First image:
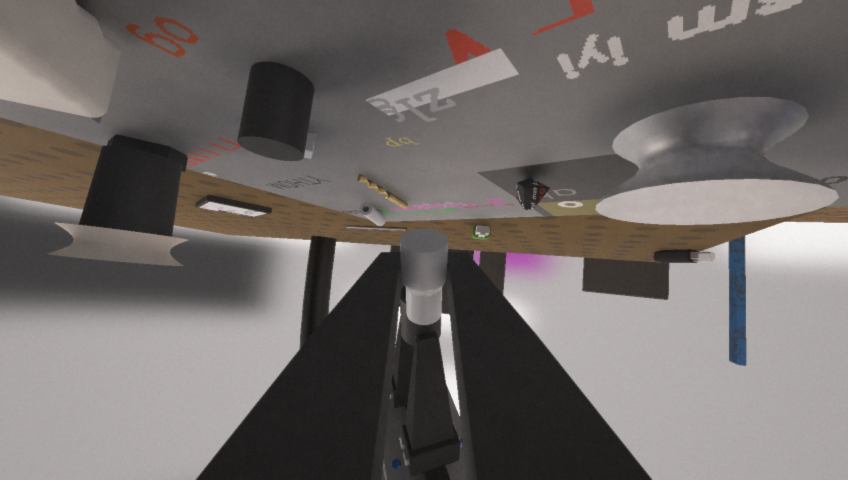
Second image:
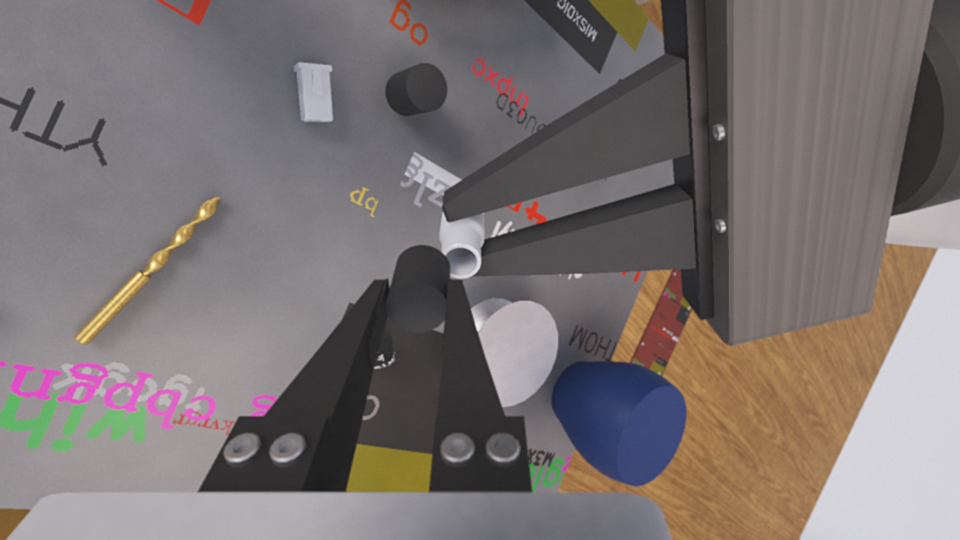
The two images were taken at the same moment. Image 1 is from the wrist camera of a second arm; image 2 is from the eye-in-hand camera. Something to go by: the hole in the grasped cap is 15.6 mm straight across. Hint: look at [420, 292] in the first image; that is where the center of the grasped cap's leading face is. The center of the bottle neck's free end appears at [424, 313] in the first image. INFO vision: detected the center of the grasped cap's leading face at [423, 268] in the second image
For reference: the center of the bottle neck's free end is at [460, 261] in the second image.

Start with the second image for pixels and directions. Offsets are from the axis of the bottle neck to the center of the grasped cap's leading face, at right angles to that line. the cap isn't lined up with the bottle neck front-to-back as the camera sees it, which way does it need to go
forward, toward the camera

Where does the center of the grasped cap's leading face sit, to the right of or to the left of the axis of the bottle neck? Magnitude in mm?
left, 12.6 mm

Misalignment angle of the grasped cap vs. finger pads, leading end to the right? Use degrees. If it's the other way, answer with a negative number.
-1
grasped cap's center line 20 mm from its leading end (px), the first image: [421, 326]
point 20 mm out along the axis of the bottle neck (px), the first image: [424, 347]
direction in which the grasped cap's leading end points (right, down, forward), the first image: [0.00, -0.87, -0.48]
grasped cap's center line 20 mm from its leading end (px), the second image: [417, 302]
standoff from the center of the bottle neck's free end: 0.3 mm
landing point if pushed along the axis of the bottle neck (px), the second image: [423, 267]
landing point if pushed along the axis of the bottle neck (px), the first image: [420, 292]
